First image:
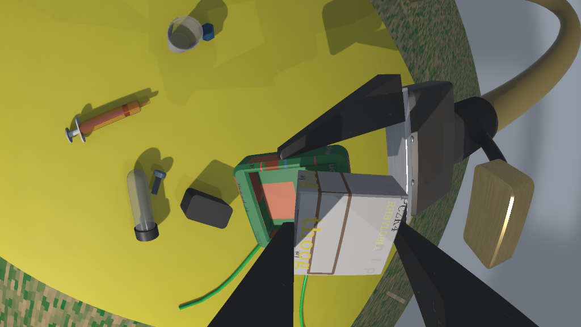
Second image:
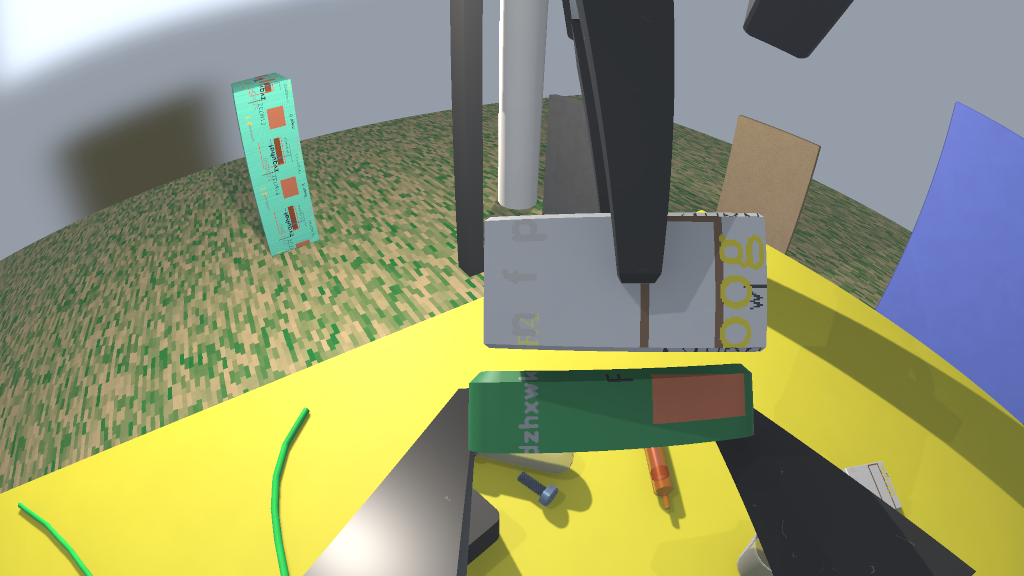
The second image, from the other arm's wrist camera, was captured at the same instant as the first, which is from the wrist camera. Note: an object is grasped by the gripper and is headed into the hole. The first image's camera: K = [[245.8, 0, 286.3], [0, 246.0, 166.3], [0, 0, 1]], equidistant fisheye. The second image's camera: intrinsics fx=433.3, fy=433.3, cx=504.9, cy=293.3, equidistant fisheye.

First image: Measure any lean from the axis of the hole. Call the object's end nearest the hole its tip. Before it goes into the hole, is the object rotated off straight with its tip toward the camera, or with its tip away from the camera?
It's rotated with its tip away from the camera.

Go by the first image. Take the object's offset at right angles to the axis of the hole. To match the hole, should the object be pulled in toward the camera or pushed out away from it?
Pushed out

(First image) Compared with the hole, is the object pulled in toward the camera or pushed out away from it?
Pulled in

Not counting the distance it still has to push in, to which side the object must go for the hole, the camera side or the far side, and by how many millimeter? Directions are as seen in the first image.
To the far side, 8 mm.

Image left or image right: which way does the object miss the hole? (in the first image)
Image right

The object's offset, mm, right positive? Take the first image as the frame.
23 mm

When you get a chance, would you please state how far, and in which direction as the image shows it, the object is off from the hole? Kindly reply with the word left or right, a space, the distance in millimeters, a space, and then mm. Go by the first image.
right 23 mm

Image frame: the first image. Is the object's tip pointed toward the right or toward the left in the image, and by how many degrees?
Toward the left, 12°

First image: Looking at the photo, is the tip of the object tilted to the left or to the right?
To the left.

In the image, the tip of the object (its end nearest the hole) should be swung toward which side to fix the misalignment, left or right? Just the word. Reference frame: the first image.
right

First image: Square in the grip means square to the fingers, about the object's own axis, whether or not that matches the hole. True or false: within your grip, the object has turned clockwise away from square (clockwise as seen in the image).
True

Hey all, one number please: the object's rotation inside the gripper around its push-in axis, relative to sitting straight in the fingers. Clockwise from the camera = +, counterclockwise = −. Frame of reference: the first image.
4°

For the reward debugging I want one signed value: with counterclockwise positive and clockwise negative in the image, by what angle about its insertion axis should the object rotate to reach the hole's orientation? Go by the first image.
16°

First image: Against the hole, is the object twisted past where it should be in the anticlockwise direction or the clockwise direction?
clockwise

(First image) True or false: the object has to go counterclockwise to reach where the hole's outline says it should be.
True.
